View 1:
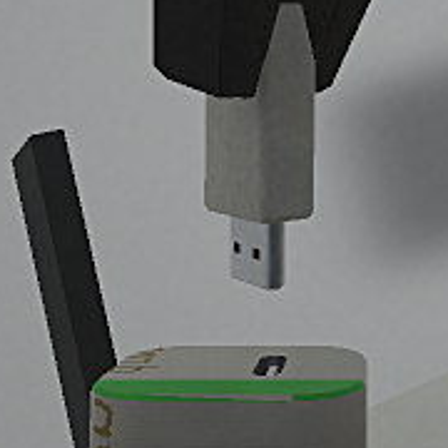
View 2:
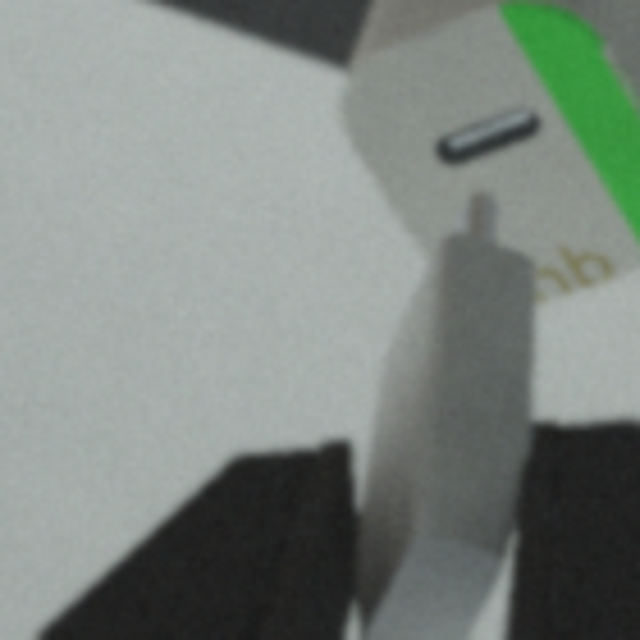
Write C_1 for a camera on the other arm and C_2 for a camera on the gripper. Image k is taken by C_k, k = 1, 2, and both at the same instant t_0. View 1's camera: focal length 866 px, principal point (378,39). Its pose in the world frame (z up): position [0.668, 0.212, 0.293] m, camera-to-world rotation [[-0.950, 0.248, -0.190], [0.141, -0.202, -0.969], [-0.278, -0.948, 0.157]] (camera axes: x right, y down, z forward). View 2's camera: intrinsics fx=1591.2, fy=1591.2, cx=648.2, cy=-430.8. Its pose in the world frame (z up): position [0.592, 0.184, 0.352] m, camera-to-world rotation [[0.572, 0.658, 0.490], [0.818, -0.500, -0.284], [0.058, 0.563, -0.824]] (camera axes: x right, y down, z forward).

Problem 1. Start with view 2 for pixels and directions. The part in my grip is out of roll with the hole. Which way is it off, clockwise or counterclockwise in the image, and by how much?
Counterclockwise, by 40.0°.
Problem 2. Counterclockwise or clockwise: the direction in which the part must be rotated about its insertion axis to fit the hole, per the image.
clockwise
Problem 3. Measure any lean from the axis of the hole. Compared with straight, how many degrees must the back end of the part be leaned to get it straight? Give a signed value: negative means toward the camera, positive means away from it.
+4.0°
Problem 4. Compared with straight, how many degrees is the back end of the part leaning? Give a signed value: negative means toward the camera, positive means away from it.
-4.0°
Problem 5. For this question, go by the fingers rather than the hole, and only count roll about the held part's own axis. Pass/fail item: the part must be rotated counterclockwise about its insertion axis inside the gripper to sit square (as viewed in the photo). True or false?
True
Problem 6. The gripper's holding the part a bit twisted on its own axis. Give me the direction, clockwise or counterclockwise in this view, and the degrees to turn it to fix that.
Counterclockwise, 27.6°
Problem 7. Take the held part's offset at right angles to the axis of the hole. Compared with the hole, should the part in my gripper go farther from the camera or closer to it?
It should go closer to the camera.
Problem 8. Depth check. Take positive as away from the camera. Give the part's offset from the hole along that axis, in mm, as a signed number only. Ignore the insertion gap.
+2.1
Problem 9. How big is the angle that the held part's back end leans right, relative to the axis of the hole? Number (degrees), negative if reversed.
4.4
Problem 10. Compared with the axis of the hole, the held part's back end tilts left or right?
right
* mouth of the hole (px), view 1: (270,365)
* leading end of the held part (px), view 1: (256,281)
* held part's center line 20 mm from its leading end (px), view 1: (259,87)
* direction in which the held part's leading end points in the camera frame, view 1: [-0.01, 1.00, -0.04]
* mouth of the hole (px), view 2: (487,137)
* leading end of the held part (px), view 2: (467,237)
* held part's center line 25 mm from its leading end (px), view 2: (437,551)
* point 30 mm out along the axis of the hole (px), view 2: (411,494)
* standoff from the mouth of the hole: 7.9 mm
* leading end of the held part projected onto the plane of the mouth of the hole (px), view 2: (483,160)
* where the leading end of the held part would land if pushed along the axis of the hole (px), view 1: (255,362)
